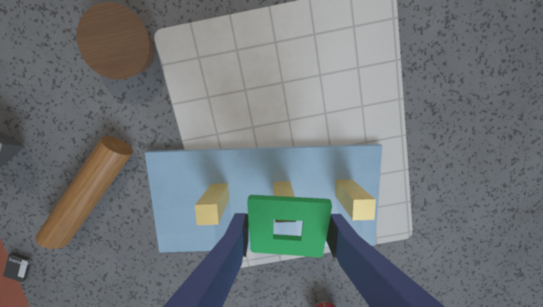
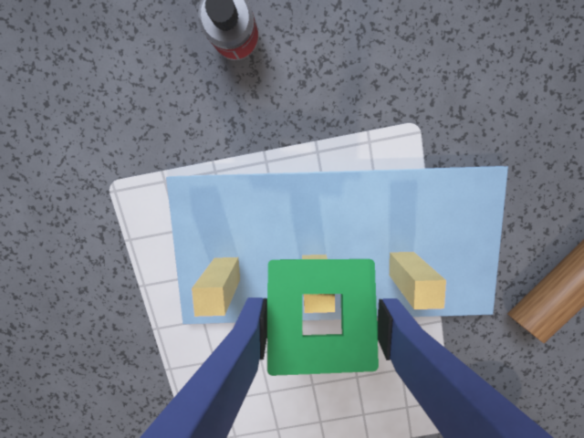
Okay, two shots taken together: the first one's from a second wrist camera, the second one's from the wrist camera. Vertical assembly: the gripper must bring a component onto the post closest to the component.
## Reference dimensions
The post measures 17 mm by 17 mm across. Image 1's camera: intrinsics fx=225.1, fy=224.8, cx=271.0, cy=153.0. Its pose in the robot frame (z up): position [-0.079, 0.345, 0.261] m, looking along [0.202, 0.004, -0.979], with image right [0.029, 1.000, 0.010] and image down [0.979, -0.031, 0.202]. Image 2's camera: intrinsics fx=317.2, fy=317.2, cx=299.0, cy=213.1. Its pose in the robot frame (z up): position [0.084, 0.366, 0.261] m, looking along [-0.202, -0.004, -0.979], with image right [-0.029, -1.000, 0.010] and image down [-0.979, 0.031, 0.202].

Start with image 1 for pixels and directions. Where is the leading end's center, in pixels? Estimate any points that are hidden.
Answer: (287,225)
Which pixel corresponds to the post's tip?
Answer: (285,212)
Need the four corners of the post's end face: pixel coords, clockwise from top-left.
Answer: (274,202), (296,201), (296,222), (274,222)
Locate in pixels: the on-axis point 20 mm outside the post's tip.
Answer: (287,225)
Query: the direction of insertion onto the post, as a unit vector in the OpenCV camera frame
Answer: [-0.01, -0.20, 0.98]
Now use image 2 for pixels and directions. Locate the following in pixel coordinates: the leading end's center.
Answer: (321,313)
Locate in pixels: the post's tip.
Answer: (319,298)
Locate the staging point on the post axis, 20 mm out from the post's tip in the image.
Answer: (322,317)
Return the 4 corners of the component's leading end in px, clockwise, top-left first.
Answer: (267,259), (371,258), (375,368), (266,372)
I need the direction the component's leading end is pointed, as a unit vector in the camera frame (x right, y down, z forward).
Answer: [-0.10, 0.13, 0.99]
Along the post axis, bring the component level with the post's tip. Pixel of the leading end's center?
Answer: (318,296)
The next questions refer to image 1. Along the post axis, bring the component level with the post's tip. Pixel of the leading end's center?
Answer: (285,213)
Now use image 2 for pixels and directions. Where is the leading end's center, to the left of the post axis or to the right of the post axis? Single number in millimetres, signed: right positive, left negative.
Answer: -0.1
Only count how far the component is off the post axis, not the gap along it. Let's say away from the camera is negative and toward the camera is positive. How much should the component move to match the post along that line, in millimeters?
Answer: -0.9 mm
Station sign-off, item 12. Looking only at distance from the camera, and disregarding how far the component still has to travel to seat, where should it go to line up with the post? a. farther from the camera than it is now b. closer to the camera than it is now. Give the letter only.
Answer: a
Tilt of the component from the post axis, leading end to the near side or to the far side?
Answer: far side
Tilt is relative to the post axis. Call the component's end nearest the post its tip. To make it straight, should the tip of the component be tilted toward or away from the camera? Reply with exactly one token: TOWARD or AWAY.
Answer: TOWARD
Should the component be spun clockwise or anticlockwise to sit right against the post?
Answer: anticlockwise
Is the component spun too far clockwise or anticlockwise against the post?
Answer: clockwise
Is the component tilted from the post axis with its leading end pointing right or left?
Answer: left
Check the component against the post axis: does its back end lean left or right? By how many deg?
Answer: 8 deg right
